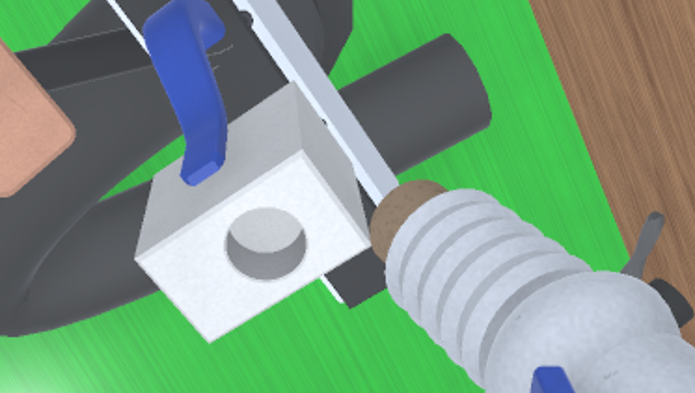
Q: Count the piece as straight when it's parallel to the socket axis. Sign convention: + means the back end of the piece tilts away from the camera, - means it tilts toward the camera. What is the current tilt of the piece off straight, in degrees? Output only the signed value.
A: +5
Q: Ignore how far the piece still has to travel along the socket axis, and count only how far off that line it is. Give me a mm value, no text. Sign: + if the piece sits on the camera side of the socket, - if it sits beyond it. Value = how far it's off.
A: 11.0
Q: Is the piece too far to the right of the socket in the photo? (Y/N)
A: Y
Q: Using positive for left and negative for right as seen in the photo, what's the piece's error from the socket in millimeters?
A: -23.1 mm
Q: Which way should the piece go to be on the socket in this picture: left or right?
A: left
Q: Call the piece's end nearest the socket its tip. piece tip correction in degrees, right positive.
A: 20
